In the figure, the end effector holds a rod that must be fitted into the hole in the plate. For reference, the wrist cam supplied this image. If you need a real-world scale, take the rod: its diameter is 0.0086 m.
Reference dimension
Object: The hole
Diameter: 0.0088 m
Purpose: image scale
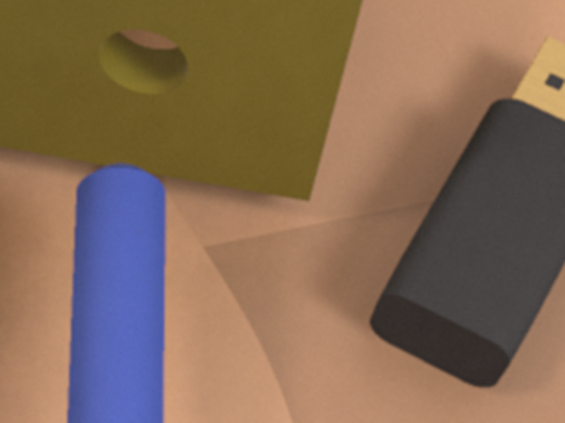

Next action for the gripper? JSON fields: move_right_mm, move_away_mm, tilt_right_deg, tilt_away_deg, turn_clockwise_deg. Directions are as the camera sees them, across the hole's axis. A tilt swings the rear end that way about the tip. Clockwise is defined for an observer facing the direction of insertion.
{"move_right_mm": -0.5, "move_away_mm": -3.2, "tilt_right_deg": -10, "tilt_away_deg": 1, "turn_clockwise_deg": 0}
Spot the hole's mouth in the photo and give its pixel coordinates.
[143, 62]
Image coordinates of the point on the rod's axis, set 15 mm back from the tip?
[117, 320]
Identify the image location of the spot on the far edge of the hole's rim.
[136, 91]
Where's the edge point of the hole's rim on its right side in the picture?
[187, 74]
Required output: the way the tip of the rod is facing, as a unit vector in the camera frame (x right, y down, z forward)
[0.01, -0.94, 0.34]
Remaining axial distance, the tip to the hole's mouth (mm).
11.4 mm
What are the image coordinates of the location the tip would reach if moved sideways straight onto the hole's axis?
[120, 159]
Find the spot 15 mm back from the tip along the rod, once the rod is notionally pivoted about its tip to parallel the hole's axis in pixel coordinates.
[89, 316]
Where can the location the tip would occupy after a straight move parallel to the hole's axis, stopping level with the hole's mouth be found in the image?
[143, 85]
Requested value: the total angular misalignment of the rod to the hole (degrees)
10
